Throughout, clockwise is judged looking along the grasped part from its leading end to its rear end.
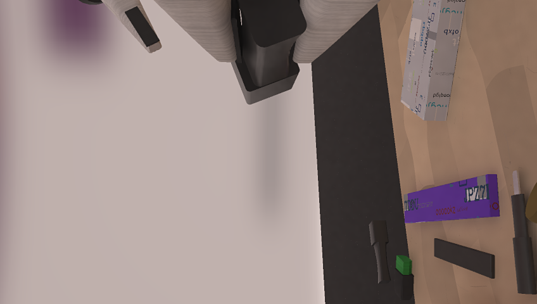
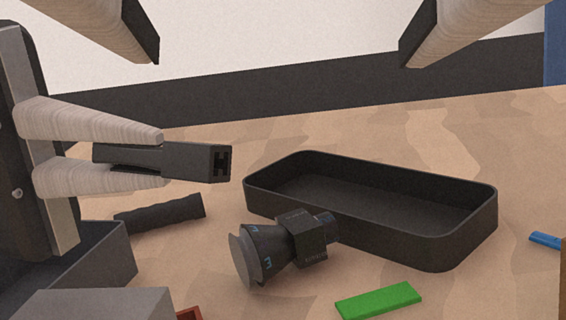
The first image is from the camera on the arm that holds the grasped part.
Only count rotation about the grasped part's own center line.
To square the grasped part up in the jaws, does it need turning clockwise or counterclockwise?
counterclockwise
